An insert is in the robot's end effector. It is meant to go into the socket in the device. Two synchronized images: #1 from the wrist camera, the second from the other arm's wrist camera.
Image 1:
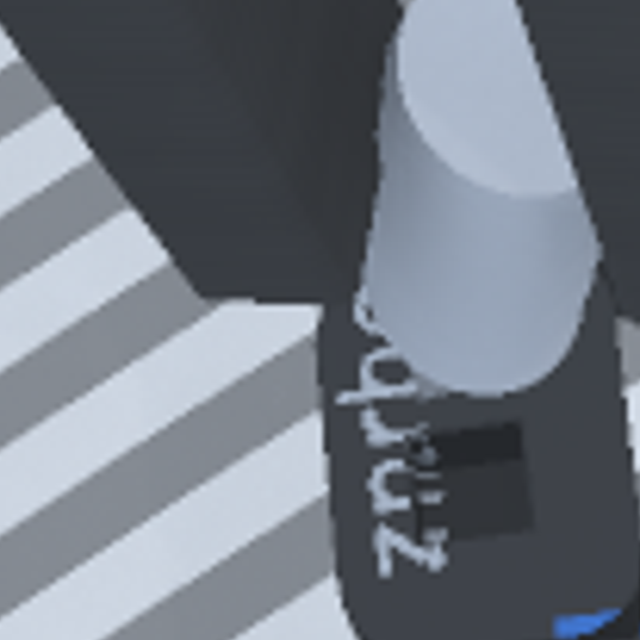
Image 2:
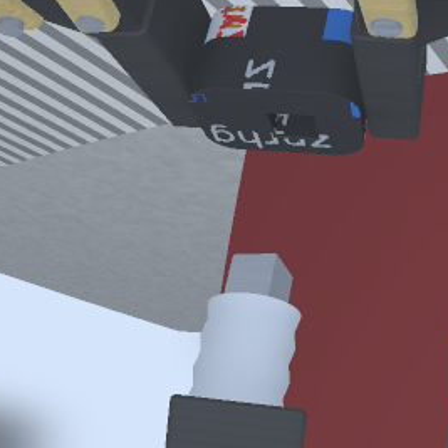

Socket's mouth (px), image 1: [468, 481]
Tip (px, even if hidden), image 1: [460, 331]
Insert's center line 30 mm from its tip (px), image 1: [508, 110]
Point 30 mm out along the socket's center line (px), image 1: [430, 328]
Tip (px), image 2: [263, 265]
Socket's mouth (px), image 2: [293, 126]
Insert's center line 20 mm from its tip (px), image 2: [240, 375]
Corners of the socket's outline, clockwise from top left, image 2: [267, 114], [312, 116], [318, 139], [274, 136]
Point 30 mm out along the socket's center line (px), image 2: [266, 279]
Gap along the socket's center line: 28.1 mm
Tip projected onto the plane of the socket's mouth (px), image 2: [289, 121]
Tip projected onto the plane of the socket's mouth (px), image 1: [492, 473]
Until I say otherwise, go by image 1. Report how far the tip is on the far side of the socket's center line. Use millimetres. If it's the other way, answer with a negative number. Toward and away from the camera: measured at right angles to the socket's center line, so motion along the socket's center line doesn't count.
0.1
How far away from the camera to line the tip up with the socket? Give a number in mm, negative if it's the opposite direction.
-0.1
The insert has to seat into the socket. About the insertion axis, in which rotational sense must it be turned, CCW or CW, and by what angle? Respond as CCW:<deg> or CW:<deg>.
CW:12.0
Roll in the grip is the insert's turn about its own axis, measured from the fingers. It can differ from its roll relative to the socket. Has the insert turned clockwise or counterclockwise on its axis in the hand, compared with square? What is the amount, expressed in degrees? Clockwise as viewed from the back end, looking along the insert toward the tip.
Counterclockwise, 27.2°
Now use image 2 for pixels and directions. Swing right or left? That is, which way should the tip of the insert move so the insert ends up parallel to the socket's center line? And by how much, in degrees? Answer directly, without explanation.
Left, 2.7°
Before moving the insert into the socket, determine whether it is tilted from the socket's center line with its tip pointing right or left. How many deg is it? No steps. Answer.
Right, 2.7°
